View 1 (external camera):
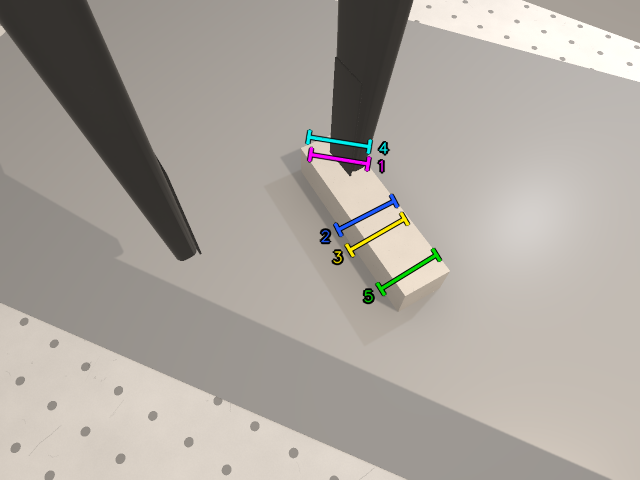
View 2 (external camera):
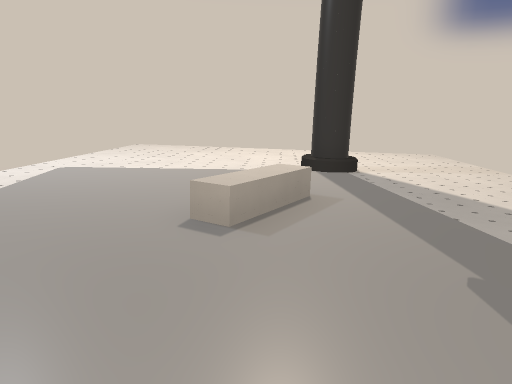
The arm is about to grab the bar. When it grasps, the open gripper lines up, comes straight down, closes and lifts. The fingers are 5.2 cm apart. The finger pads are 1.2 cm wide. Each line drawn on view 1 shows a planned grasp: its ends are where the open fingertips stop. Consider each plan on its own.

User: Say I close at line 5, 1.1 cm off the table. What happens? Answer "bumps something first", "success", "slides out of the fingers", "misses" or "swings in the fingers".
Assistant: success

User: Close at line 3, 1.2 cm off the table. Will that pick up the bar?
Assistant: Yes

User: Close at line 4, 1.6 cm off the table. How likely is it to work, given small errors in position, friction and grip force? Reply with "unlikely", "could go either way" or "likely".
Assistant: unlikely
